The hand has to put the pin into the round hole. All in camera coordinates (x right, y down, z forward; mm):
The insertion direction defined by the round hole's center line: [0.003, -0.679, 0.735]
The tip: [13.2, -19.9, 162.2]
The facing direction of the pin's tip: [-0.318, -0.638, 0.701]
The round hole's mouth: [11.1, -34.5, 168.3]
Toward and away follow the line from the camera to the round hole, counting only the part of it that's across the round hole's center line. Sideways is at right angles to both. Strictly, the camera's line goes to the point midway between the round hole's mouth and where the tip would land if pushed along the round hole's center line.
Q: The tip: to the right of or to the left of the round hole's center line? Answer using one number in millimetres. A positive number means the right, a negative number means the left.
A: 1
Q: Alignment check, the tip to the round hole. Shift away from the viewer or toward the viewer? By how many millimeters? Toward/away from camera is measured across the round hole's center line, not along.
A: Toward, 7 mm
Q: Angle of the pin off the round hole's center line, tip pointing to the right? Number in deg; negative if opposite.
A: -19
